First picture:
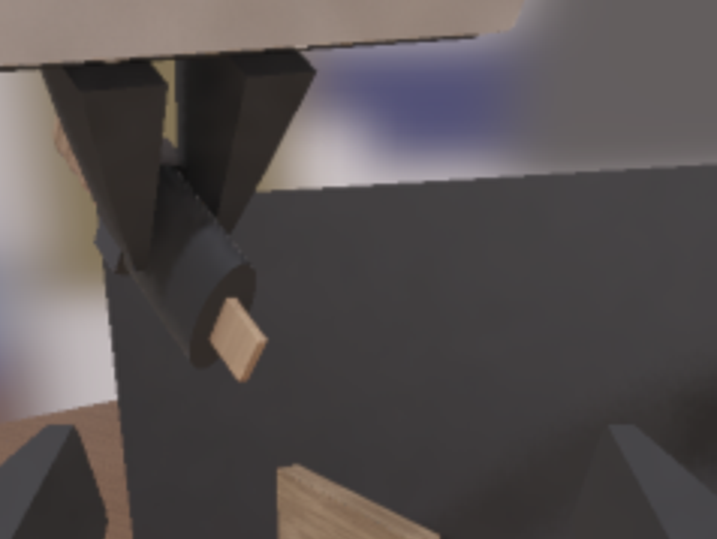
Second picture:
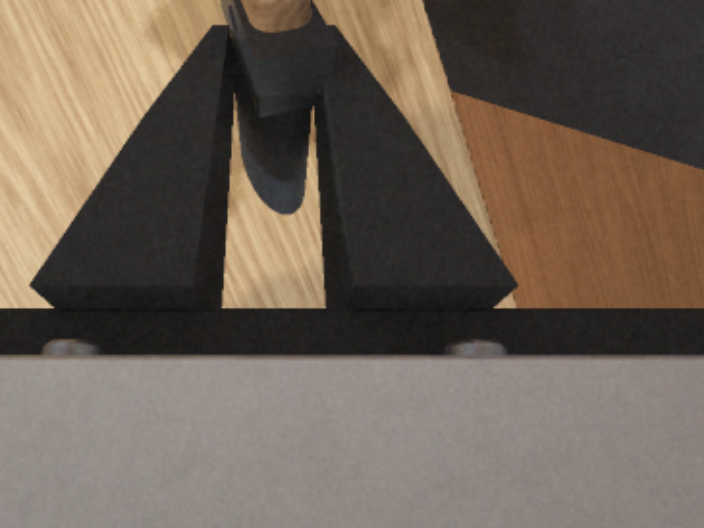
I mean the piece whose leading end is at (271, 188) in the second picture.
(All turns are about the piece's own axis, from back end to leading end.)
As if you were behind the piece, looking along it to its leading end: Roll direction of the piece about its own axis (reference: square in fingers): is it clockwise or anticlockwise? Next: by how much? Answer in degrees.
16° anticlockwise
